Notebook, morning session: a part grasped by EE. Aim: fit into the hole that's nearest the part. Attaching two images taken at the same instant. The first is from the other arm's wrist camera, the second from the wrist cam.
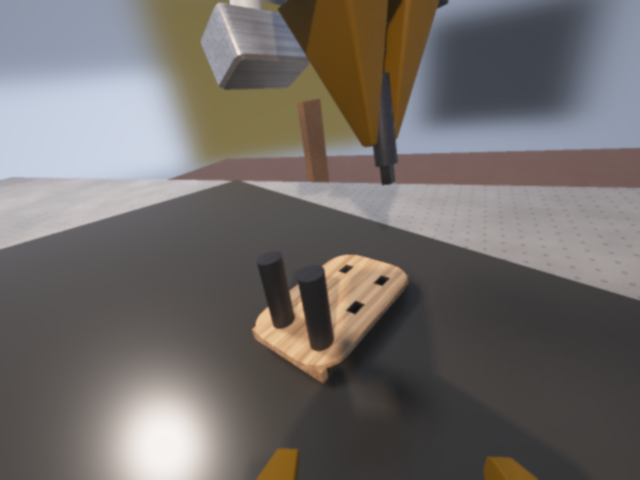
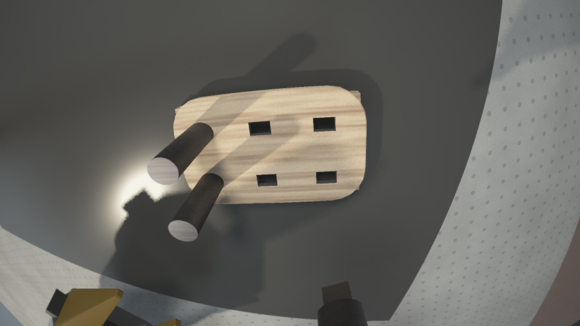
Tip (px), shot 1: (388,183)
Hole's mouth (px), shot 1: (381,280)
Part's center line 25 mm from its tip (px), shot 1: (381,120)
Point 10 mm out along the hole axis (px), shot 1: (381,263)
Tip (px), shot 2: (336,289)
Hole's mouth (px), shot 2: (326,177)
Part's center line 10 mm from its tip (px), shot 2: (341,317)
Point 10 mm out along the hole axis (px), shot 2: (327,190)
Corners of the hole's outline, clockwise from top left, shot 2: (316,172), (336,171), (336,182), (316,183)
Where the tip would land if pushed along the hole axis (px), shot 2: (327,187)
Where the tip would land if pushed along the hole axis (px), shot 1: (390,283)
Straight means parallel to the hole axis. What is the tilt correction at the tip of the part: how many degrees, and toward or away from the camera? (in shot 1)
6° away from the camera
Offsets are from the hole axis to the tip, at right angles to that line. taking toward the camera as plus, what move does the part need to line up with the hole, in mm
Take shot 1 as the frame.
-2.3 mm
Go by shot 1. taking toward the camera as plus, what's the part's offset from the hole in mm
+2.3 mm
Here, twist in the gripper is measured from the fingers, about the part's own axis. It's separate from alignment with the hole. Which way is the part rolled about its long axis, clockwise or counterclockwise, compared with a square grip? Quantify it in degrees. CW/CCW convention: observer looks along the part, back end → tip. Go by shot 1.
Counterclockwise, 20°
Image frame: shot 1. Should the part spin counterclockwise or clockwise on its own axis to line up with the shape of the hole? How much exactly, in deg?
Clockwise, 14°
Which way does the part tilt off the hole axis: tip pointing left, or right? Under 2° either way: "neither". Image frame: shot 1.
Right
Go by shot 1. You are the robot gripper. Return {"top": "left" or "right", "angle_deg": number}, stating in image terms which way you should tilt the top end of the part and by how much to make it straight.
{"top": "right", "angle_deg": 5}
